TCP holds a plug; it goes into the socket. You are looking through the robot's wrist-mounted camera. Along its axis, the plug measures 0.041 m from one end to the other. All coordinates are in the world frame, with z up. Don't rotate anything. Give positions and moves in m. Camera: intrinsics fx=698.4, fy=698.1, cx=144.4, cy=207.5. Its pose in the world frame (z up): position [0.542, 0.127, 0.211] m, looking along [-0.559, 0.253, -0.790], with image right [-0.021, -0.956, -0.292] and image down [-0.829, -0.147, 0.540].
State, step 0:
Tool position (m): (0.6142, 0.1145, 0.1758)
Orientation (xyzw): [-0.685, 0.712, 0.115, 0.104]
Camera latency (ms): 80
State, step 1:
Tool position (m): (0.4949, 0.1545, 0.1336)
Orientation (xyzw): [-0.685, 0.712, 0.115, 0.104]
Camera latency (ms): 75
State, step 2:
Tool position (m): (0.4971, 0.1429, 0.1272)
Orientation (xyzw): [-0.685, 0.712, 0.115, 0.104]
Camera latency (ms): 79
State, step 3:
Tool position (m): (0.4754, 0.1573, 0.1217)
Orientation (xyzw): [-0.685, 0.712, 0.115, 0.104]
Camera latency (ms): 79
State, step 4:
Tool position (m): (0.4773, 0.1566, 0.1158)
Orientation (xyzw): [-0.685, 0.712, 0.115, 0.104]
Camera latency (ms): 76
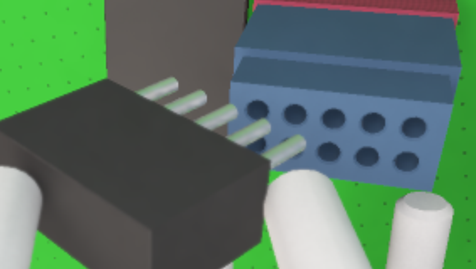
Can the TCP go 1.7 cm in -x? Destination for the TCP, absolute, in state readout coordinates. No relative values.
(0.4603, 0.1566, 0.1158)
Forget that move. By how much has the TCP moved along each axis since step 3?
(0.0019, -0.0007, -0.0059)
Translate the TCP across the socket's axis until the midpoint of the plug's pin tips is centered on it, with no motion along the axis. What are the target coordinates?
(0.4702, 0.1376, 0.1158)
